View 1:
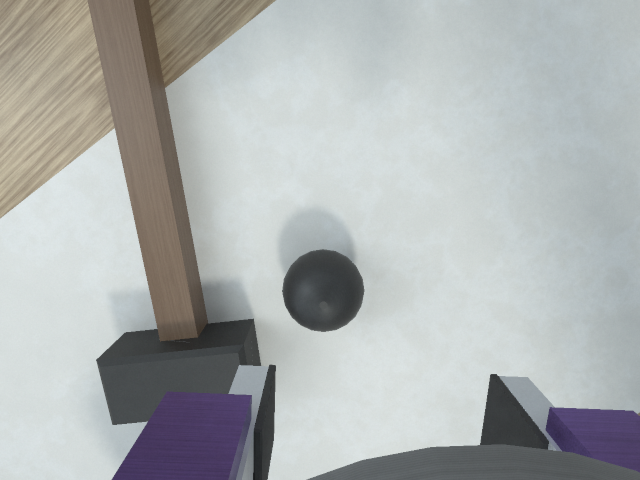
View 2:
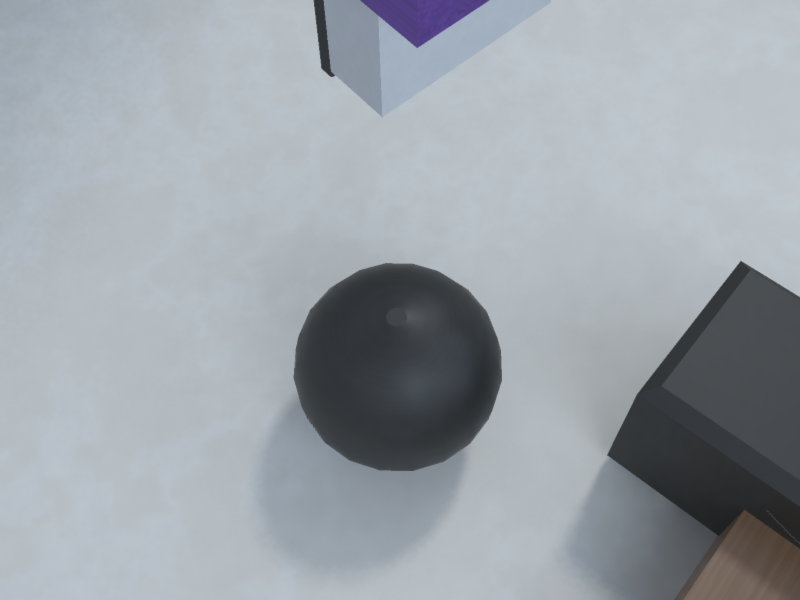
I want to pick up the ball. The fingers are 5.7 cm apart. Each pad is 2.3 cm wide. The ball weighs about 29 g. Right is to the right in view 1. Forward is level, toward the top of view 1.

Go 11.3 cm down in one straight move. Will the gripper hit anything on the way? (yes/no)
yes
